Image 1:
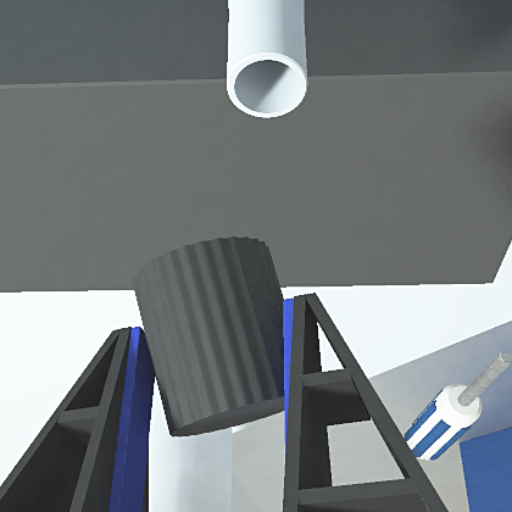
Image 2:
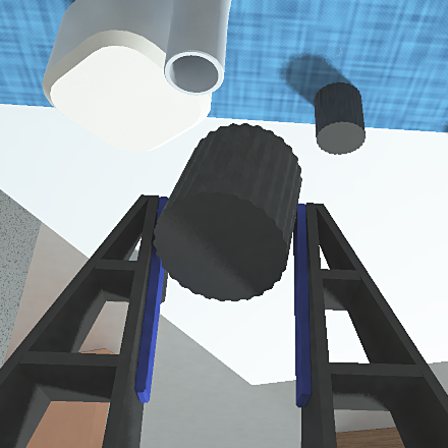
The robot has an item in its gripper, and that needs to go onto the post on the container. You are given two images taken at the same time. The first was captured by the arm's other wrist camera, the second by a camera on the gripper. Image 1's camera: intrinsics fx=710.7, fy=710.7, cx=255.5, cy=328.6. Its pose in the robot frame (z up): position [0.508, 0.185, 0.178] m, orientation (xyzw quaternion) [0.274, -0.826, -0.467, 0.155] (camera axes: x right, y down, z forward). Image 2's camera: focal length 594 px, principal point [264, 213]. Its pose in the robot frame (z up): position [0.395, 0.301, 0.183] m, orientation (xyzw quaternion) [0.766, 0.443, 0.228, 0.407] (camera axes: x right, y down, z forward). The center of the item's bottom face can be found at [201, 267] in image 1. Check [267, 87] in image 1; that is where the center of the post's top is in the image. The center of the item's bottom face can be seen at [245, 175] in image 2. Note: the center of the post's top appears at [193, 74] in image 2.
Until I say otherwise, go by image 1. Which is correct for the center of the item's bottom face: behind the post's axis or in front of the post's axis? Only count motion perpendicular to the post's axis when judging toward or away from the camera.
behind

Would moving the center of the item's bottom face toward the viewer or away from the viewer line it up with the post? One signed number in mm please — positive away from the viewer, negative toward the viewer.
-7.8

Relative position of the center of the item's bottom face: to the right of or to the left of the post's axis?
left

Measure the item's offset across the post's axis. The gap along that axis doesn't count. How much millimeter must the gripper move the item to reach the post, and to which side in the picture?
9.2 mm to the right

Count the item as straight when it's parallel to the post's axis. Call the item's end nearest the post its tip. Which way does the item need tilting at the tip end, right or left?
Right

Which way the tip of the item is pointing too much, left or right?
It points too much to the left.

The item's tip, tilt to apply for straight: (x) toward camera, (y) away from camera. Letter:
y

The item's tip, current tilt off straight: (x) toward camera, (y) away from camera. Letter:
x

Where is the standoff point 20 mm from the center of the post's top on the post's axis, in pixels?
[268, 184]

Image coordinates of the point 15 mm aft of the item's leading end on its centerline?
[228, 367]

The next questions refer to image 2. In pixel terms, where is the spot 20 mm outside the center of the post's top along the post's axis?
[185, 147]

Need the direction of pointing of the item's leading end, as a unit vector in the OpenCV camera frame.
[0.14, -0.55, 0.82]

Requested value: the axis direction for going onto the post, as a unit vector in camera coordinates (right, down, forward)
[0.01, -0.83, 0.56]

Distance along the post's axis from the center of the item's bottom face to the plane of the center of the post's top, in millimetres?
28.8 mm

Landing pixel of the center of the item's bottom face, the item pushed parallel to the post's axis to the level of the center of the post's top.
[249, 63]

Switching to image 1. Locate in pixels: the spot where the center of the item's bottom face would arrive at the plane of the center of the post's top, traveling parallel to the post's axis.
[208, 124]

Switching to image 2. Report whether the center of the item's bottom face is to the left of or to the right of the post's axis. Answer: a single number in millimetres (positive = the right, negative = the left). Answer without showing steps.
11.2

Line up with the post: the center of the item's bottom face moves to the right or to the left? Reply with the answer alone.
left
